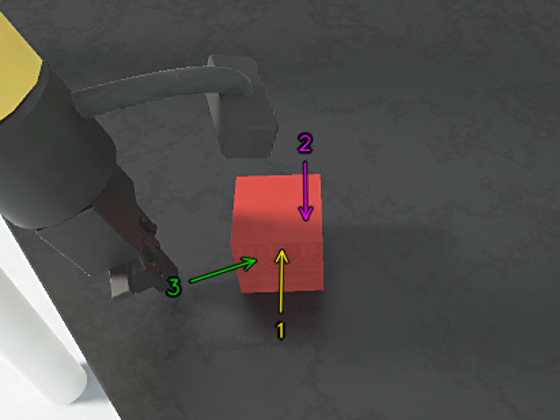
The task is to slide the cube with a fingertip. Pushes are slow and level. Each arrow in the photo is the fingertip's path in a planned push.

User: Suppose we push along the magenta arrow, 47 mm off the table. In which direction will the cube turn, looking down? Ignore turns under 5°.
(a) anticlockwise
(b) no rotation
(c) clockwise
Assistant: c
